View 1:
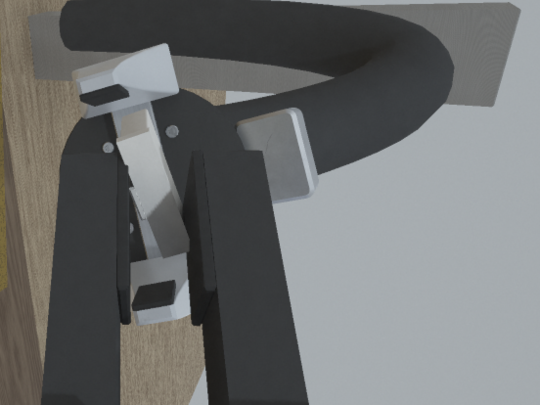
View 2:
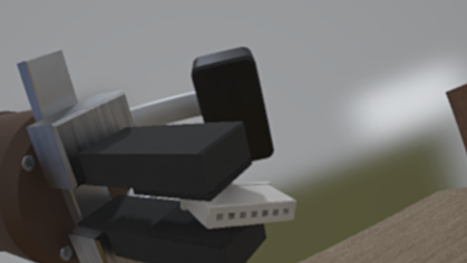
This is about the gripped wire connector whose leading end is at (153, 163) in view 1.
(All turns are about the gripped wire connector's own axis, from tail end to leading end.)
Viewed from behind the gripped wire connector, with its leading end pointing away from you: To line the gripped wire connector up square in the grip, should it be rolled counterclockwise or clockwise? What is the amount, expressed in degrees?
19 degrees clockwise
